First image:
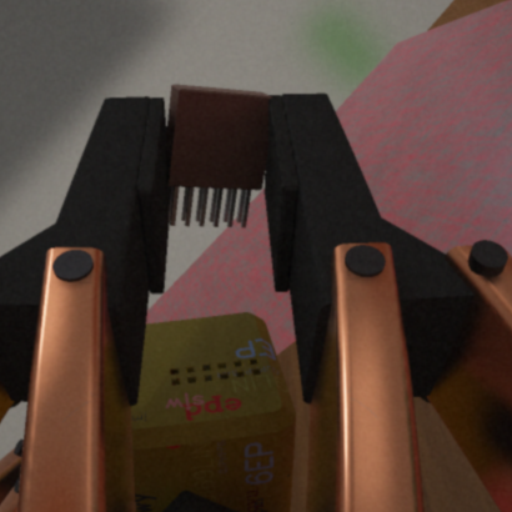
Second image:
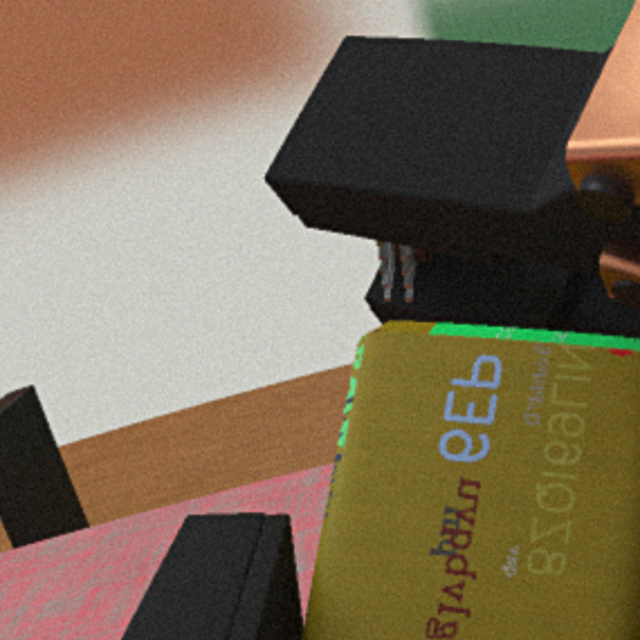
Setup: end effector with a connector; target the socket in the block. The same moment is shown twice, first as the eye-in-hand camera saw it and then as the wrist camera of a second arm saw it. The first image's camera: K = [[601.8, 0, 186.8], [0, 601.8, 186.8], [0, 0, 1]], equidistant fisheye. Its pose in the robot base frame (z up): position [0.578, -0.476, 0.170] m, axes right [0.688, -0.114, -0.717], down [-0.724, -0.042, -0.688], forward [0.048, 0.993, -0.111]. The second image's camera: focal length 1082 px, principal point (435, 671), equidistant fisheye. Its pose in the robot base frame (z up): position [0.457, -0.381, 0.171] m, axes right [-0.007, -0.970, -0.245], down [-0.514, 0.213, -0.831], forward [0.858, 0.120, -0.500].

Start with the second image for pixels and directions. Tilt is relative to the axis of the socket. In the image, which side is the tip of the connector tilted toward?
Right
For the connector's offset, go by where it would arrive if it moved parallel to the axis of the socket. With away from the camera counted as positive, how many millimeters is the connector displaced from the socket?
7.1 mm
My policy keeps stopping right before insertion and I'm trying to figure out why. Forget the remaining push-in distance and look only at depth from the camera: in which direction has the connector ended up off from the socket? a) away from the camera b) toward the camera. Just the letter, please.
a
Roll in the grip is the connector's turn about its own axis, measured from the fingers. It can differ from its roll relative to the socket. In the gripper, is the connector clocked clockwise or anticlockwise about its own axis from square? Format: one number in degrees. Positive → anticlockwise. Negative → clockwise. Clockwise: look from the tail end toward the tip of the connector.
16
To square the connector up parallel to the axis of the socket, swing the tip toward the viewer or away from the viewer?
away
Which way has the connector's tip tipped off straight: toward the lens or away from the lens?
Toward the lens, by 13°.
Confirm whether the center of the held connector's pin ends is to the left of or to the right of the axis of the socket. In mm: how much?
19.9 mm left
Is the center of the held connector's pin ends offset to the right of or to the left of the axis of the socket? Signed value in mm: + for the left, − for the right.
19.9
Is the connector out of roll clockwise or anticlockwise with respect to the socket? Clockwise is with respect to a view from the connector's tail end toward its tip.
anticlockwise
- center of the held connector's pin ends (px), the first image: (206, 223)
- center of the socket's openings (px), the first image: (215, 371)
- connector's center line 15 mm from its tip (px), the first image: (217, 139)
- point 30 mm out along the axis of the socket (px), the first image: (203, 199)
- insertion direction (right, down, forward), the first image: [0.08, 0.91, 0.40]
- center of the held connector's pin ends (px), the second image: (393, 265)
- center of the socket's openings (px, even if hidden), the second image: (557, 395)
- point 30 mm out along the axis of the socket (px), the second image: (589, 159)
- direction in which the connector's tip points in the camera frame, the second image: [-0.08, 0.95, -0.31]
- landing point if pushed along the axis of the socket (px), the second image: (369, 387)
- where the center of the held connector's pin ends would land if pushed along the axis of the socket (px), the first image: (211, 296)
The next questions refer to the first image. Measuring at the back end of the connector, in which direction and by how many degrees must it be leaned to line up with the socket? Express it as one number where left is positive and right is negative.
+11°
